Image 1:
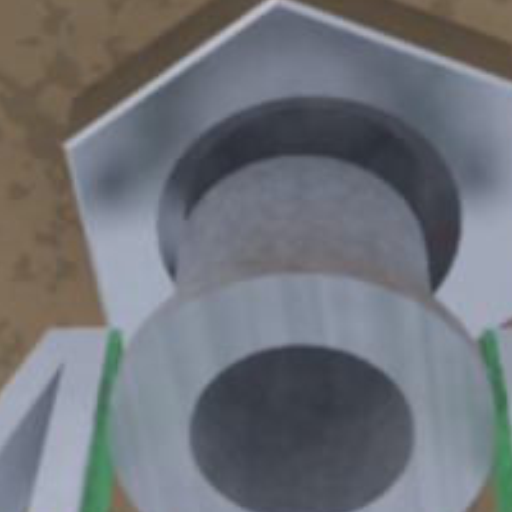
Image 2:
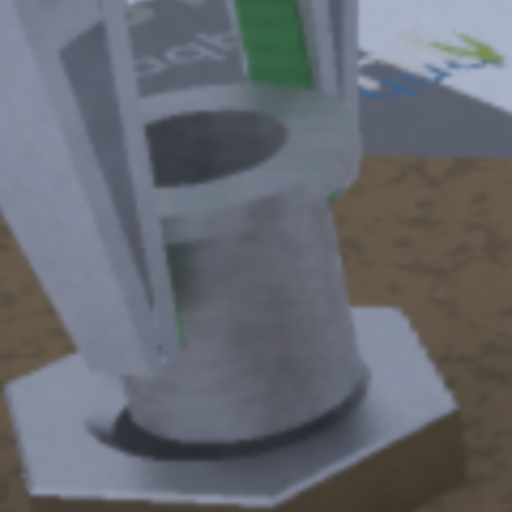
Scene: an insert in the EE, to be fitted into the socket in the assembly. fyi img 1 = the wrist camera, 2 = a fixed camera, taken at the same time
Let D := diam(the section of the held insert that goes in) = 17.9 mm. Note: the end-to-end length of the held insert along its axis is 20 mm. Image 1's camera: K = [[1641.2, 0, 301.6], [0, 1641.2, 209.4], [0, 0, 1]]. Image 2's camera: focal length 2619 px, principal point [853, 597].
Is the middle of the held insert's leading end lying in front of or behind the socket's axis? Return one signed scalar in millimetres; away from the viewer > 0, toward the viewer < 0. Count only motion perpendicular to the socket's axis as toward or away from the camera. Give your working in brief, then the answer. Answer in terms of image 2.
Image 2: leading end at [245, 384], socket at [227, 392]
Image 1: leading end at [302, 263], socket at [309, 229]
Let g be the gap along the axis, d the offset away from image 2's camera, and s the offset to the right in image 2
s ≈ 1.5 mm
In image 2 it looks 0.4 mm out along the axis: 0.9 g + 0.44 d = 0.4
In image 1 it looks -0.7 mm across the axis (right is positive): 0.88 d + 0.48 s = -0.7
Solving: g = 1.2 mm, d = -1.6 mm
Answer: -1.6

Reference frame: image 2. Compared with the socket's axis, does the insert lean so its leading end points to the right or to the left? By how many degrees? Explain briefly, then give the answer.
Leading end at [245, 384]
10 mm back along its center line: [218, 266]
If it were straight, that would be at [224, 265]
The difference has a component of 5.5 px to the left
At about 13.68 px/mm, that's 5.5 / 13.68 = 0.4 mm
Its rear end leans asin(0.4 / 10) = 2° that way, so its leading end points to the right
Answer: right, 2°

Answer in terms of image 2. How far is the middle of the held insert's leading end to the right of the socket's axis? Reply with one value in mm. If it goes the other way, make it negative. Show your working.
Leading end at [245, 384], socket at [227, 392]
Gap along the axis ≈ 1.2 mm
Pushed straight in, it lands at [248, 398]
Its miss has a component of 19.4 px to the right
Scale that way ≈ 13.24 px/mm
Offset = 19.4 / 13.24 = 1.5 mm
Answer: 1.5
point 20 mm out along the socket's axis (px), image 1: [320, 408]
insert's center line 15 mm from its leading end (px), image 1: [302, 390]
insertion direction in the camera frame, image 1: [-0.03, -0.54, 0.84]
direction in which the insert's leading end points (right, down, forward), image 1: [0.00, -0.52, 0.86]
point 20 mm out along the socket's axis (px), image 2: [182, 150]
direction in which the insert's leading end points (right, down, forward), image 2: [0.07, 0.84, 0.54]
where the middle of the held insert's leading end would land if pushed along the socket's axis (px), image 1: [301, 253]
